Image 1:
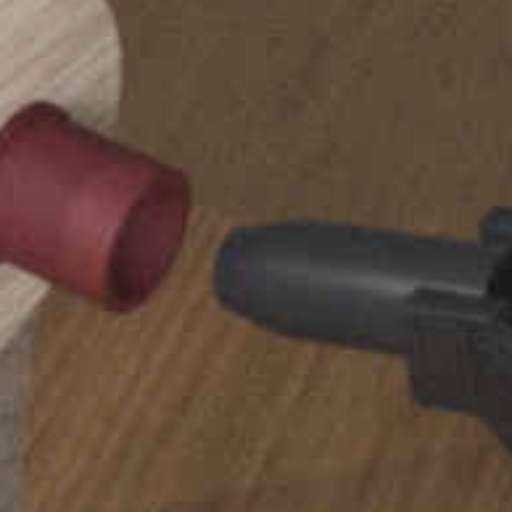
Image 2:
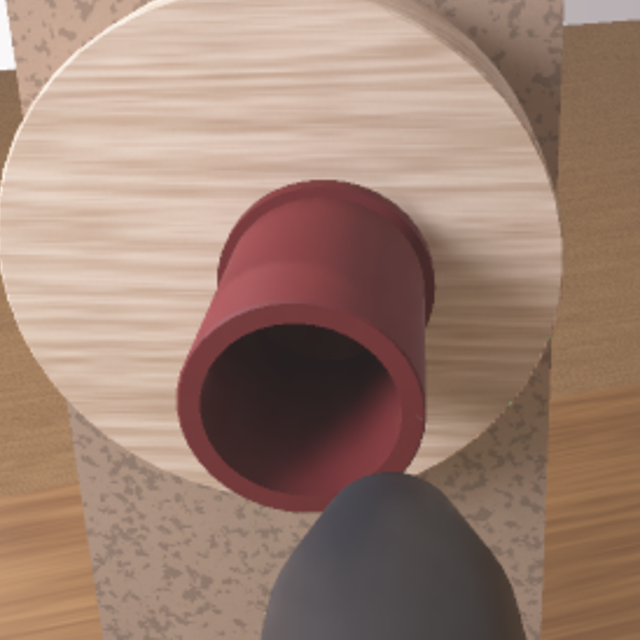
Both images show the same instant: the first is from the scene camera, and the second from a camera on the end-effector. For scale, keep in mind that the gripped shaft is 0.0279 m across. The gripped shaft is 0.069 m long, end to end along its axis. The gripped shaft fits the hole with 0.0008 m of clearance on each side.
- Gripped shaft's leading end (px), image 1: (235, 269)
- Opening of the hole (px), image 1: (148, 242)
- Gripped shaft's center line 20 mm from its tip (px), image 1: (311, 280)
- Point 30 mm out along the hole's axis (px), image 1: (259, 294)
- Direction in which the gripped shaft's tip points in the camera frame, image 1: [-0.77, -0.11, 0.63]
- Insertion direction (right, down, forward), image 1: [-0.77, -0.38, 0.51]
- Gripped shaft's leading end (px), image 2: (391, 547)
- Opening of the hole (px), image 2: (300, 412)
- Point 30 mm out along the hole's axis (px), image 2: (263, 593)
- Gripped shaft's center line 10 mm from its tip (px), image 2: (391, 595)
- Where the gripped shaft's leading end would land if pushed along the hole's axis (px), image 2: (394, 459)
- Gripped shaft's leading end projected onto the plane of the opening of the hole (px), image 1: (178, 242)
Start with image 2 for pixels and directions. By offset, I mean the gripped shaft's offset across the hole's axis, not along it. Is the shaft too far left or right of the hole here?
right
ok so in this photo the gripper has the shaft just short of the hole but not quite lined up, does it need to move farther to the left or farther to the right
farther to the left
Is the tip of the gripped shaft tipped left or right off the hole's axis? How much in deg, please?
0 degrees
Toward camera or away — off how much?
6.1 mm away from the camera.
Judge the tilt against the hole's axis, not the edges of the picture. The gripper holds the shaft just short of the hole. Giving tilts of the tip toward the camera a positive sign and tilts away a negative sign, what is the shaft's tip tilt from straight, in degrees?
-17°
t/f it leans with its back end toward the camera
true
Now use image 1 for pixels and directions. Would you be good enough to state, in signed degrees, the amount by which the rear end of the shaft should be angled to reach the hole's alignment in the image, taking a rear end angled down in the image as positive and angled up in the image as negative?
+14°
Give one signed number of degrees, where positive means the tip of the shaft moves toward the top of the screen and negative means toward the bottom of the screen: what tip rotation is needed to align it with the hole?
14
